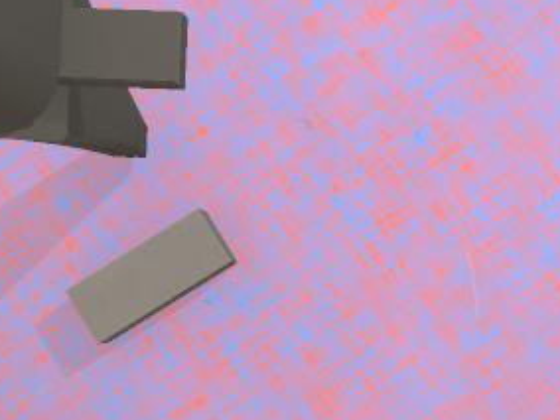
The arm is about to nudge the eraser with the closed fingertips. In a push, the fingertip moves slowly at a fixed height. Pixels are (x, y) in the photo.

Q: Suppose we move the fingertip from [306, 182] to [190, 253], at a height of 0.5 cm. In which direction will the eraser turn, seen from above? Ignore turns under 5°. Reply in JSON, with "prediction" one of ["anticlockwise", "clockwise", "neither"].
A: {"prediction": "neither"}
